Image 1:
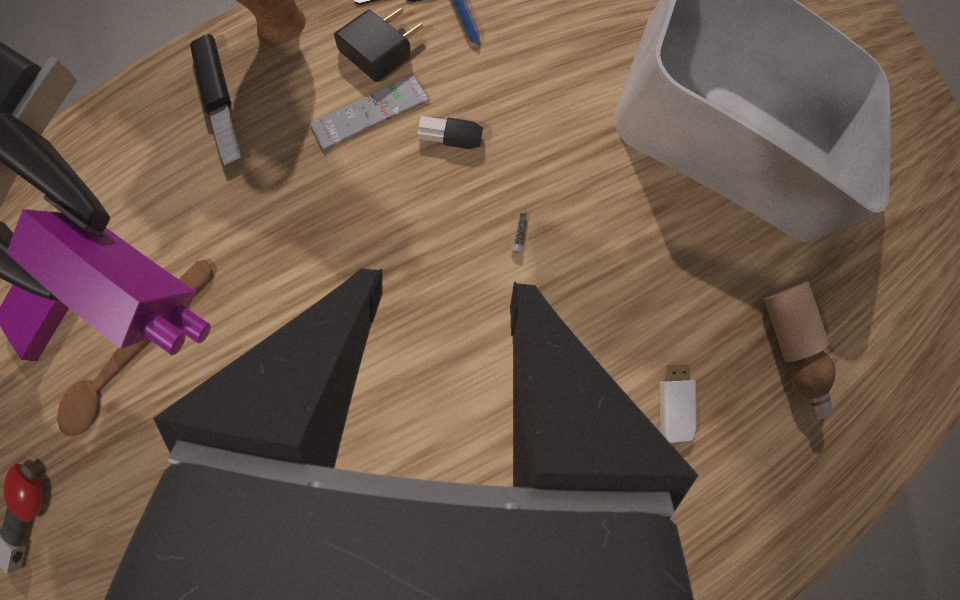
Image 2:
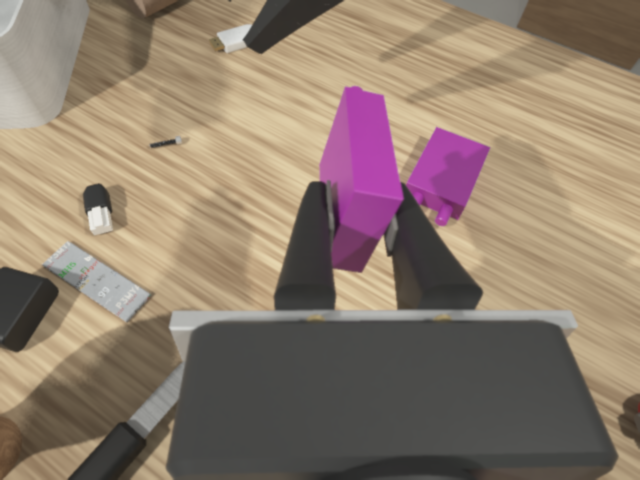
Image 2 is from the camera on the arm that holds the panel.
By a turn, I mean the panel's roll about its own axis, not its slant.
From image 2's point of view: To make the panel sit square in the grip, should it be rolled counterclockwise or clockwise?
counterclockwise
